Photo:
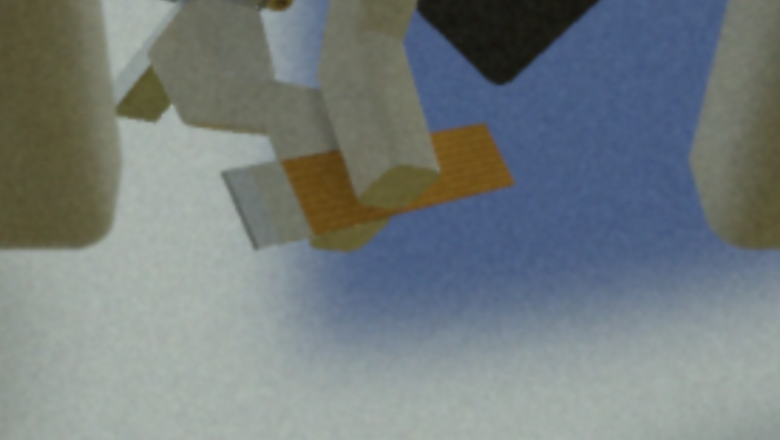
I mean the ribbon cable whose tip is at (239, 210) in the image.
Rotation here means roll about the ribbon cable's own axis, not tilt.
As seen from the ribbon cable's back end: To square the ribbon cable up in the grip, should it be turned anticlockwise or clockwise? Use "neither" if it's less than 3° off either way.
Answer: Clockwise
